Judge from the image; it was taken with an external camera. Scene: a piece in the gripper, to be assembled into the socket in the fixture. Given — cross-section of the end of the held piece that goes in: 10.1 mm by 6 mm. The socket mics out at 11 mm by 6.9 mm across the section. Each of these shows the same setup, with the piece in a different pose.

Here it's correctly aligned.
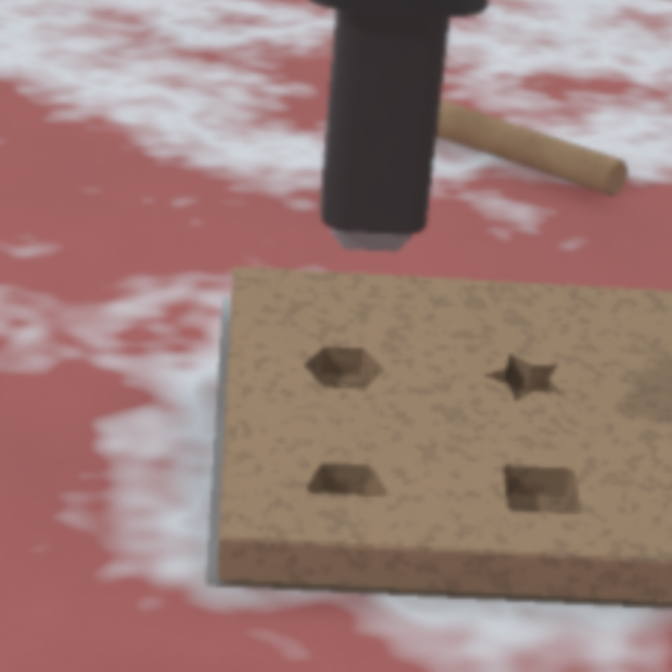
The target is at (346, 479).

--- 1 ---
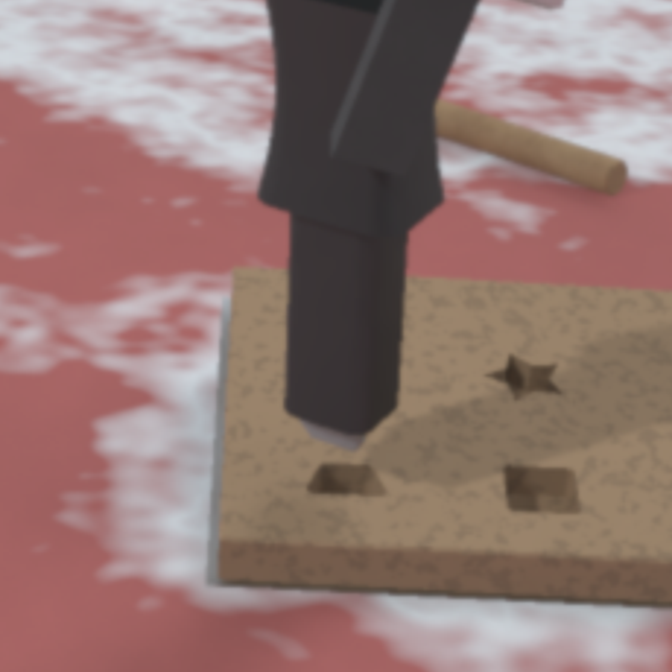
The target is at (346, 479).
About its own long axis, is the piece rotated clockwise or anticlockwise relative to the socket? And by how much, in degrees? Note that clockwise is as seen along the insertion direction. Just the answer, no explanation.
clockwise, 30 degrees
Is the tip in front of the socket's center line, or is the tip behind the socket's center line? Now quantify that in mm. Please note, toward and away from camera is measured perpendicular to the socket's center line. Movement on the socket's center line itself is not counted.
in front, 0.1 mm
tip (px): (340, 437)

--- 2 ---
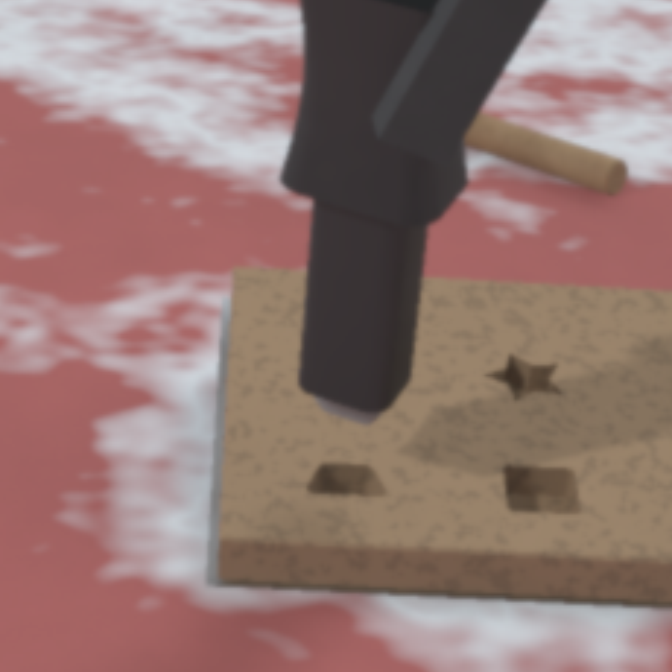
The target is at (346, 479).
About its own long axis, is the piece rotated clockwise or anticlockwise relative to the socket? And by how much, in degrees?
clockwise, 25 degrees
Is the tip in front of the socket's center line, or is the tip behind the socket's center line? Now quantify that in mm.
behind, 1.7 mm
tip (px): (351, 410)

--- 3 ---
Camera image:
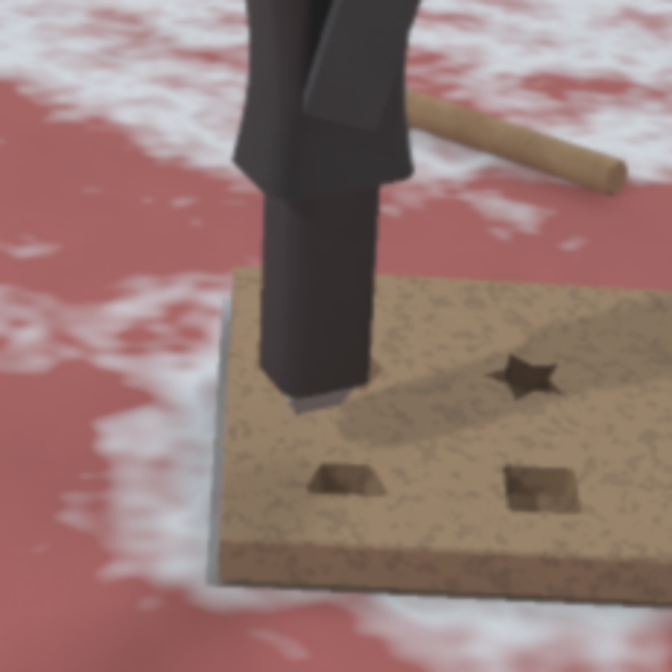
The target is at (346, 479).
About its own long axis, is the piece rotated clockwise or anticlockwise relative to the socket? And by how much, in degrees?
anticlockwise, 25 degrees
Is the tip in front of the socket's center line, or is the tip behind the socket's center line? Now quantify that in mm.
behind, 7.7 mm
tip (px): (312, 402)

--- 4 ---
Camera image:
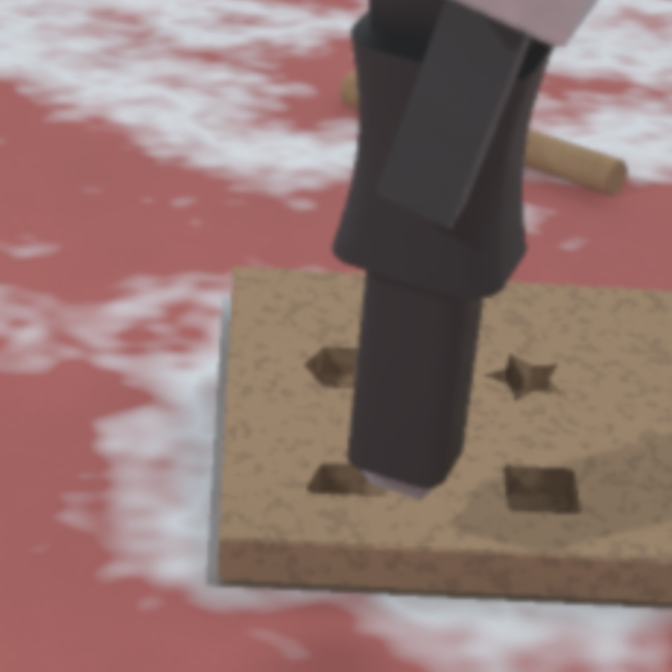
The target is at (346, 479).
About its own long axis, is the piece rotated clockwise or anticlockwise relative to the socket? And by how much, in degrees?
clockwise, 23 degrees
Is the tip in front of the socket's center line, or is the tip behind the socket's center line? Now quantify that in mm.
in front, 12.4 mm
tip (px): (401, 483)

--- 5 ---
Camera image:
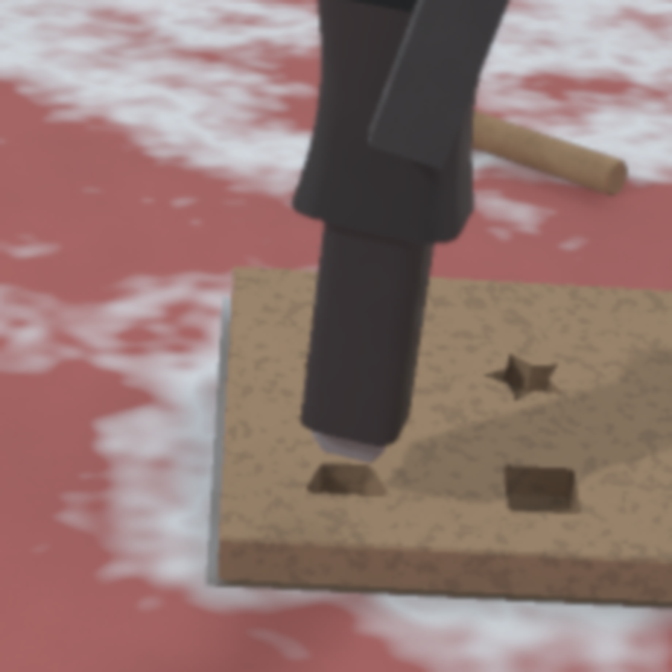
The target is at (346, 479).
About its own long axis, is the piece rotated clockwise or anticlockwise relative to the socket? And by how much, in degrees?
clockwise, 17 degrees
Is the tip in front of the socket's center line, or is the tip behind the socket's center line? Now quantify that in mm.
in front, 4.3 mm
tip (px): (350, 449)

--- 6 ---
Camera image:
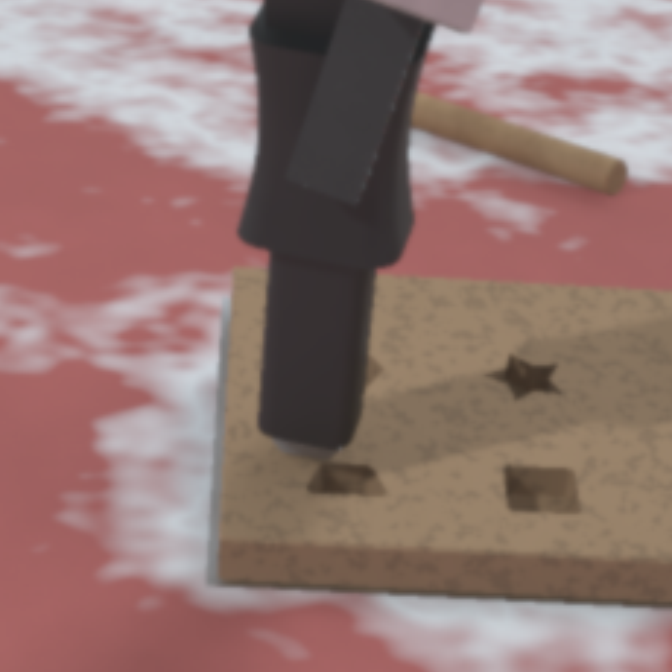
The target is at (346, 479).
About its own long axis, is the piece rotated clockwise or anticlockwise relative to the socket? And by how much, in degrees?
clockwise, 14 degrees
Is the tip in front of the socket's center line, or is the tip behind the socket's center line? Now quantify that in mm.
behind, 5.0 mm
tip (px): (307, 447)

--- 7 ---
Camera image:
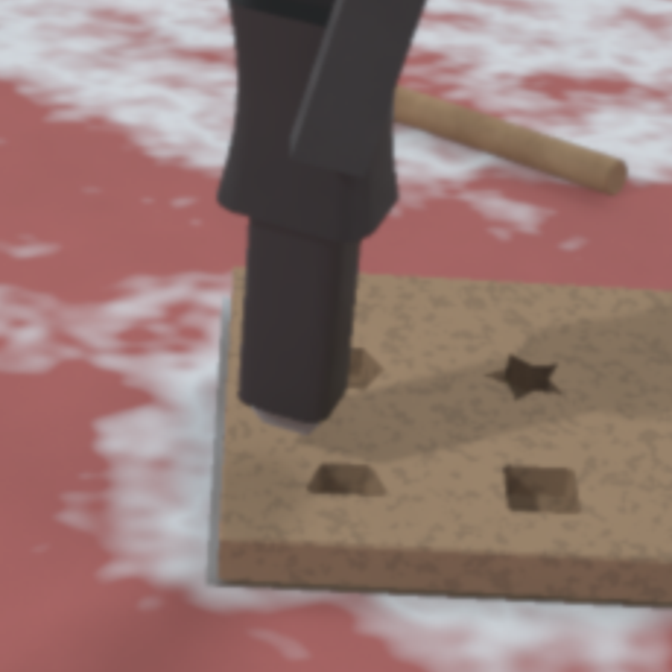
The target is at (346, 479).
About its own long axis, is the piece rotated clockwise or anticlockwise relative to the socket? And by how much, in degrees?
clockwise, 22 degrees
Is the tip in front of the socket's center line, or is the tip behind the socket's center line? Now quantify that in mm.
behind, 5.7 mm
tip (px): (290, 420)
